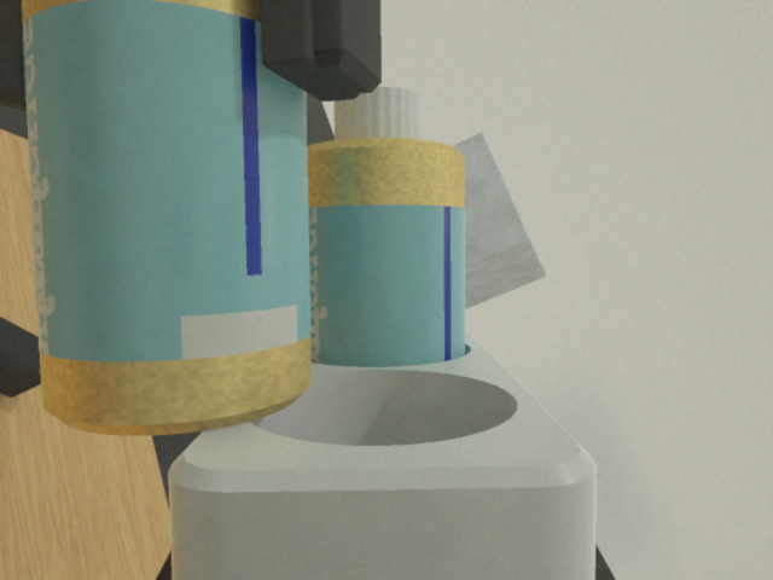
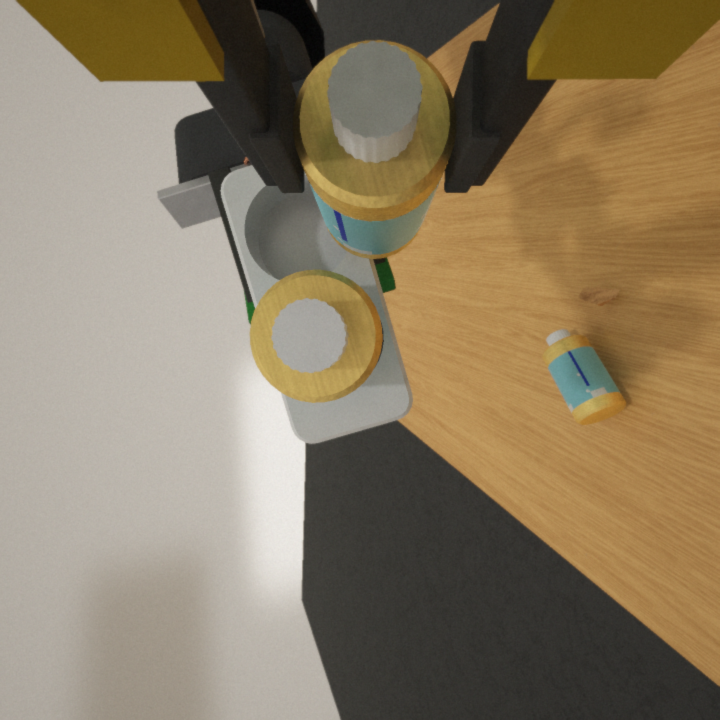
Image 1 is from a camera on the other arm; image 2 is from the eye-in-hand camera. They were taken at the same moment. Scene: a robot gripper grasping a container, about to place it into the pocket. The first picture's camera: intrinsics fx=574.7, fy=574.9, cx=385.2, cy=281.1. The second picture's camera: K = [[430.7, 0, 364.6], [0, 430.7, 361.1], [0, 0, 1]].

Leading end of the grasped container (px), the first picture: (187, 398)
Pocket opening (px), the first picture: (380, 398)
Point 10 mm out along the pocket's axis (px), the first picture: (379, 335)
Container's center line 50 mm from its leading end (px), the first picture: (175, 73)
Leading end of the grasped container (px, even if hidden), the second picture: (373, 209)
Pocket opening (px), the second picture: (298, 229)
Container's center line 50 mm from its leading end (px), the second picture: (374, 151)
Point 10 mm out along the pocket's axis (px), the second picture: (293, 222)
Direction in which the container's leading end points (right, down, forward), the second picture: [0.02, -0.04, 1.00]
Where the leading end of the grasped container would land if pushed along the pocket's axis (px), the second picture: (373, 209)
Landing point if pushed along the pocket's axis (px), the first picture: (187, 399)
